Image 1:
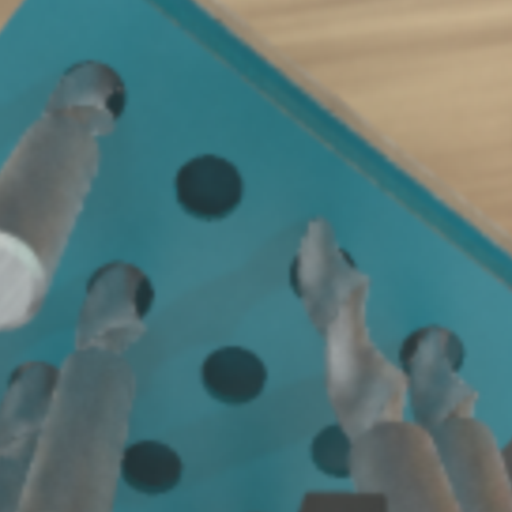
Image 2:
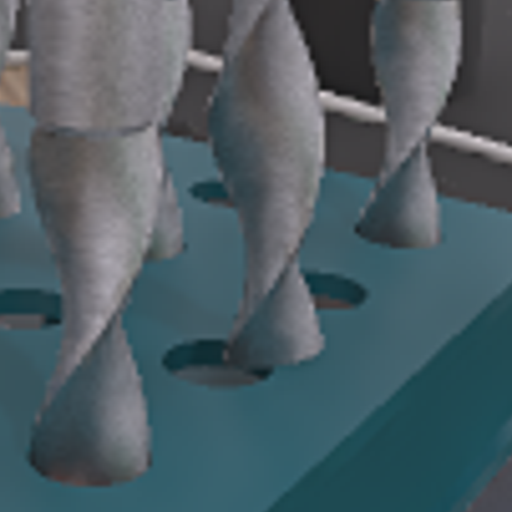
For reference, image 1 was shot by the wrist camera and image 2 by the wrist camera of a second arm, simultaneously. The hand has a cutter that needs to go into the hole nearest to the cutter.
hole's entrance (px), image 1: [323, 275]
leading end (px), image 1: [321, 245]
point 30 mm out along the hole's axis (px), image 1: [333, 361]
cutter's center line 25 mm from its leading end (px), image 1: [349, 330]
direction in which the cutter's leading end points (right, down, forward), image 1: [-0.24, -0.30, 0.92]
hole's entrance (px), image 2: [218, 362]
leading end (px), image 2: [272, 353]
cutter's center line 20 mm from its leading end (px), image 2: [267, 160]
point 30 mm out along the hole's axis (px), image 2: [233, 51]
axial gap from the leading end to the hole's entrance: 0.8 mm
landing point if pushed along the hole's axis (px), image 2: [272, 360]
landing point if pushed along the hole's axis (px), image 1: [321, 243]
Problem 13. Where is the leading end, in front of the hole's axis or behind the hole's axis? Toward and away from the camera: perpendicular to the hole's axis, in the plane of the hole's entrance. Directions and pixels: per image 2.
behind
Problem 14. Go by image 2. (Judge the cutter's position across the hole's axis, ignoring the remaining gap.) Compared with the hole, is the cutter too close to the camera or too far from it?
Too far
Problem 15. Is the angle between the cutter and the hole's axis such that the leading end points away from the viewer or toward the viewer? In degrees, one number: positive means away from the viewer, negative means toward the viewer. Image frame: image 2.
7
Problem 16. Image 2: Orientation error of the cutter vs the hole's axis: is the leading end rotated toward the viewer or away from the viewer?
away
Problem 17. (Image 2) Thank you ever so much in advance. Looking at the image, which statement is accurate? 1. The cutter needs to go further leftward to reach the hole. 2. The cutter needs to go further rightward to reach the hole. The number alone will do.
1
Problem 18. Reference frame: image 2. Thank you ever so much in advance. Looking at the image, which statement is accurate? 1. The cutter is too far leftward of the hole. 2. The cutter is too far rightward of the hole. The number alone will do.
2
